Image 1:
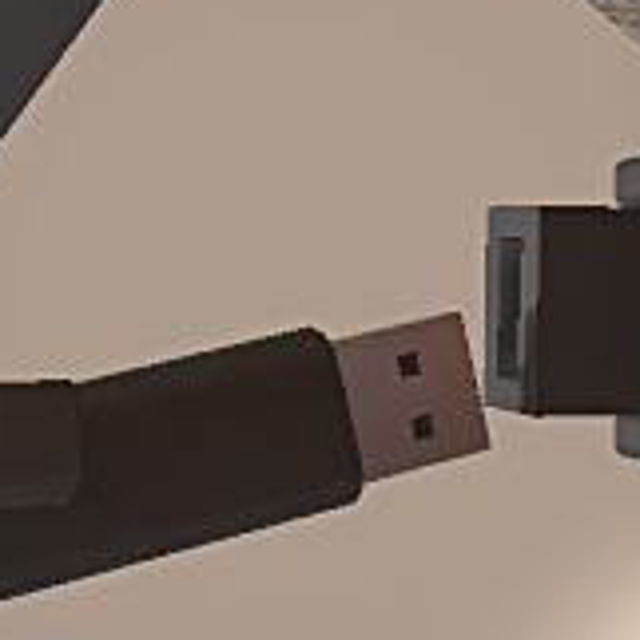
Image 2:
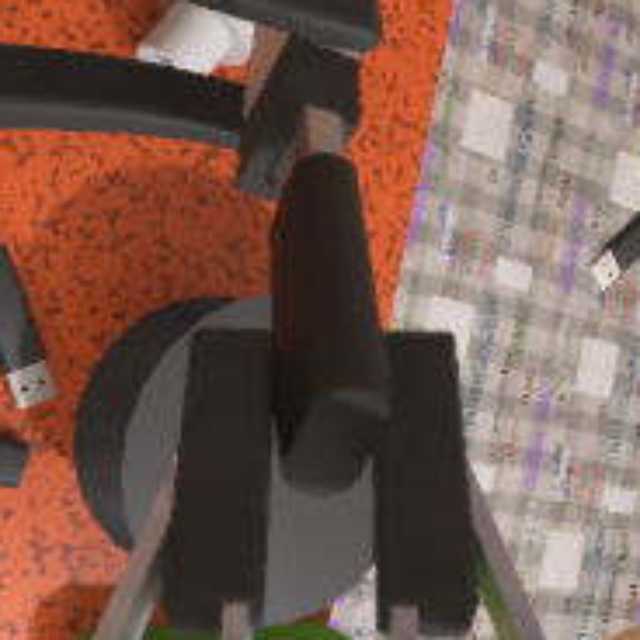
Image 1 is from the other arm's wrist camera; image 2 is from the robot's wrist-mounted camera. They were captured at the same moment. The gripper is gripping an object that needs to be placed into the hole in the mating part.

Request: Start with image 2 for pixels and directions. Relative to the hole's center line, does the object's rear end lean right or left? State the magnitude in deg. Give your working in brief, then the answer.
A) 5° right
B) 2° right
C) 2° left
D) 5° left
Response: Tip at (307, 149)
30 mm back along its center line: (321, 306)
If it were straight, that would be at (295, 345)
The difference has a component of 22.9 px right
At about 9.7 px/mm, that's 22.9 / 9.7 = 2.4 mm
Its rear end leans asin(2.4 / 30) = 5° that way, so its tip points left
Answer: A
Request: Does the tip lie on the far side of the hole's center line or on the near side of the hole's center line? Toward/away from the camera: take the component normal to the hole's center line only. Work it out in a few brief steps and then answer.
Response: Image 2: tip at (307, 149), hole at (294, 159)
Image 1: tip at (467, 380), hole at (510, 309)
Let g be the gap along the axis, d the offset away from image 2's camera, and s the offset to the right in image 2
s ≈ 1.5 mm
In image 2 it looks -1.3 mm out along the axis: 0.69 g + 0.72 d - 0.01 s = -1.3
In image 1 it looks 6.0 mm across the axis (down is positive): -0.95 d + 0.3 s = 6.0
Solving: g = 4.2 mm, d = -5.8 mm
Answer: Near side
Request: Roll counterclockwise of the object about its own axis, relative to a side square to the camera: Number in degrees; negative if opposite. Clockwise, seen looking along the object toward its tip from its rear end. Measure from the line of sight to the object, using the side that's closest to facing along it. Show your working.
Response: Across its tip, its midline runs from (289, 145) to (324, 154)
Square to the camera, that would run from (288, 151) to (325, 147)
So it's rolled about 23° clockwise
Answer: -23
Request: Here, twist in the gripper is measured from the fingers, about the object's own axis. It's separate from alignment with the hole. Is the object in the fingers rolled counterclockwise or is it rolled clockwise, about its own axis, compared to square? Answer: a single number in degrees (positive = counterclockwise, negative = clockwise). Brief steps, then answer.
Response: Across its tip, its midline runs from (289, 145) to (324, 154)
Square in the fingers, that would run from (288, 150) to (325, 149)
So it's rolled about 18° clockwise
Answer: -18
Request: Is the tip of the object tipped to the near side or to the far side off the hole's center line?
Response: Far side
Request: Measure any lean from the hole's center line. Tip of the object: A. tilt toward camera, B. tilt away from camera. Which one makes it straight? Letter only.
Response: A
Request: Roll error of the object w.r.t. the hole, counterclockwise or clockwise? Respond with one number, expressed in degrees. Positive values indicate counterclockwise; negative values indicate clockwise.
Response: 5
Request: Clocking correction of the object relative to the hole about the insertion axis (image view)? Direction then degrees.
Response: CW 5 deg
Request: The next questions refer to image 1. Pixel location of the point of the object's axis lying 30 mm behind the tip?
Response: (127, 467)
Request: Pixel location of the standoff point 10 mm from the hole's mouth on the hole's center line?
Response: (401, 309)
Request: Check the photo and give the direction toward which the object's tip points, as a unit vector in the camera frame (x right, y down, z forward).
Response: [0.93, -0.22, 0.30]
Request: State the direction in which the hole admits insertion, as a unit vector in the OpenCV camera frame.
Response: [0.95, 0.00, 0.32]
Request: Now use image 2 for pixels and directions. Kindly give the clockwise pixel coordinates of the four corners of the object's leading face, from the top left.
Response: (304, 103), (340, 113), (309, 192), (275, 184)
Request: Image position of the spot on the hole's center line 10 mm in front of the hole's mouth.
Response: (291, 215)
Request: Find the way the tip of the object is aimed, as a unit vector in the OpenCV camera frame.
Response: [-0.06, -0.64, 0.77]
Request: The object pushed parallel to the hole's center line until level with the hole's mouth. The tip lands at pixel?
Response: (308, 126)
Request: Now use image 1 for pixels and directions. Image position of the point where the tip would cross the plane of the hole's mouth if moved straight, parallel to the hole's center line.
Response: (512, 379)
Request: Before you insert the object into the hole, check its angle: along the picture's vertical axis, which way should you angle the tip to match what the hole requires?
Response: Down
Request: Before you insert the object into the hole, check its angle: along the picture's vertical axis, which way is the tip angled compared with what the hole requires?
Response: Up
